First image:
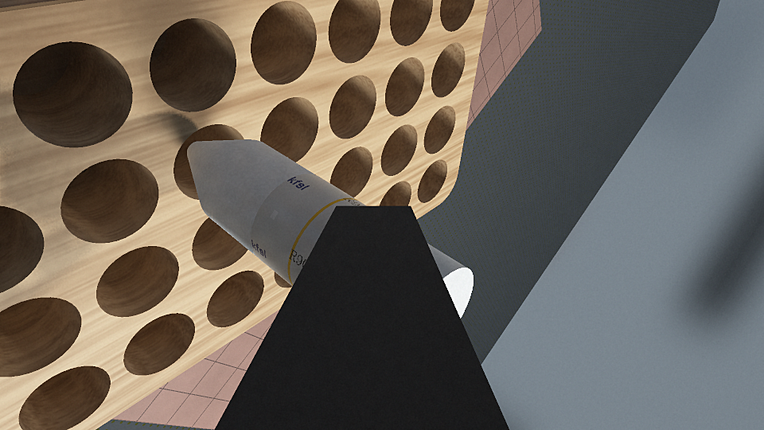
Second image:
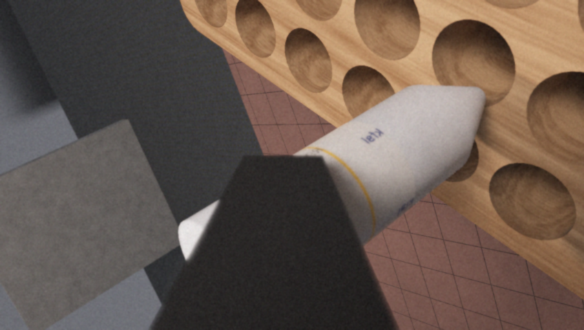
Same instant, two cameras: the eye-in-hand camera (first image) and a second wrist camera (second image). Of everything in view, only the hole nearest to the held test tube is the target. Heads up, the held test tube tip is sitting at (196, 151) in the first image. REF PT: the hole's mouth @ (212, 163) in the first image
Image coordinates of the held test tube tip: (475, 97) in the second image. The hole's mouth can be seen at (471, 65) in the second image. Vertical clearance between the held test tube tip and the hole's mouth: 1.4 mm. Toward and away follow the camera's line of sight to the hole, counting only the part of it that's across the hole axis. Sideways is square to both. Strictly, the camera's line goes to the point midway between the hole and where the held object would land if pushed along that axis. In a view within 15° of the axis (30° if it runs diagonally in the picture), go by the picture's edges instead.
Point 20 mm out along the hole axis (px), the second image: (414, 100)
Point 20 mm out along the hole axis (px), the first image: (262, 198)
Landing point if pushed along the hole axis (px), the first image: (193, 148)
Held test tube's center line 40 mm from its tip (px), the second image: (353, 182)
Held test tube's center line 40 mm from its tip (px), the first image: (310, 232)
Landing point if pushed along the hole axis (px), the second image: (479, 94)

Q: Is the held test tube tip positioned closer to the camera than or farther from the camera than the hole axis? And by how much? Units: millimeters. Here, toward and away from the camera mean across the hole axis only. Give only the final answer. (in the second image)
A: Farther, 2.6 mm

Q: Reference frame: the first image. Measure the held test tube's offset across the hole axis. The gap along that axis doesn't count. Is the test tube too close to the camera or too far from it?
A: Too close

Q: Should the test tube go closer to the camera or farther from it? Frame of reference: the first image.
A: Farther
